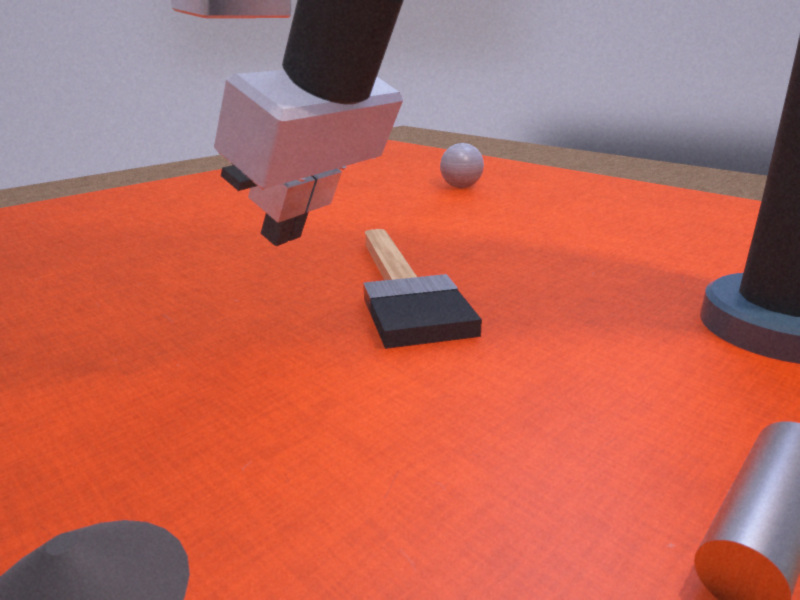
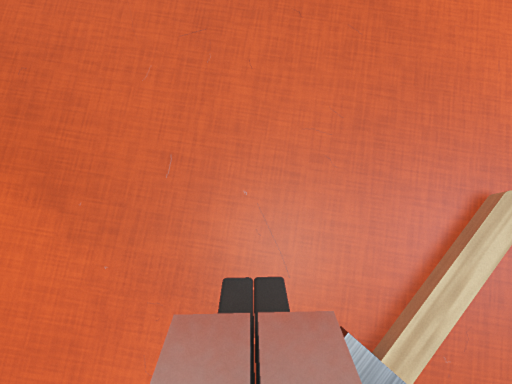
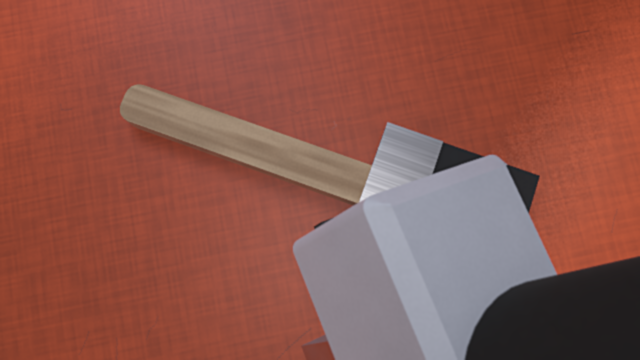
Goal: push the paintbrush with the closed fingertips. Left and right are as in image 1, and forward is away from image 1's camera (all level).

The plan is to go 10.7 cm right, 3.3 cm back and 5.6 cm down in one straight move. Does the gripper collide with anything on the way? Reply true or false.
true
